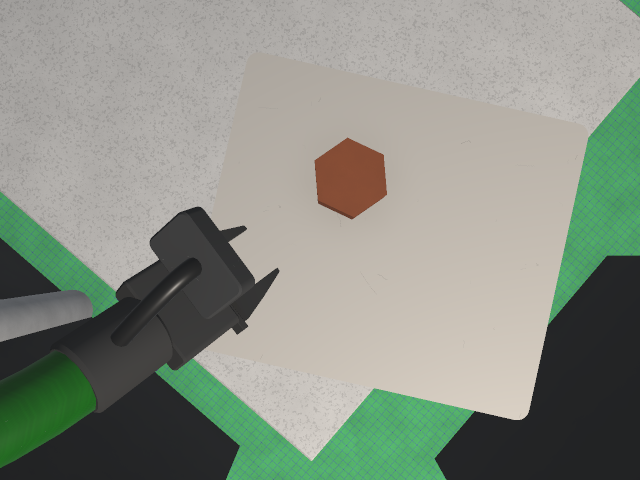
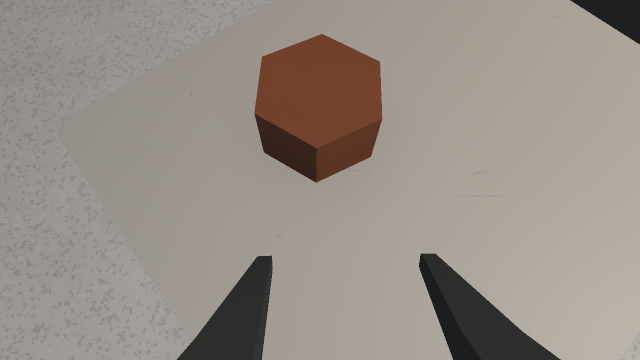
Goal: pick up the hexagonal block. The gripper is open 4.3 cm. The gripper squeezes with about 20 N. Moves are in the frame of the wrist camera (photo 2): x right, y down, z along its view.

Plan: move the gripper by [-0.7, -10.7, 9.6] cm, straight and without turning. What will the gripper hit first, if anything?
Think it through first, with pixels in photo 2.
Path of the gripper's tip: [346, 260] to [321, 27]
Height above the table: 9.6 cm to 5.4 cm
Nothing is in the way.
Answer: Nothing

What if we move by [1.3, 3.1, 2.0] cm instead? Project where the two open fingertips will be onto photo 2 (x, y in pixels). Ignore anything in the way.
[318, 340] and [443, 337]

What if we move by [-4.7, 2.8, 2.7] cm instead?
[152, 323] and [271, 321]

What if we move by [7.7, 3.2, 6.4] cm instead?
[456, 300] and [548, 298]

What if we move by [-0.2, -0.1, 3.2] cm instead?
[277, 240] and [391, 239]

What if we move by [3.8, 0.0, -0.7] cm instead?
[410, 267] and [566, 264]

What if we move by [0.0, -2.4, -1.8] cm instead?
[262, 180] and [439, 178]
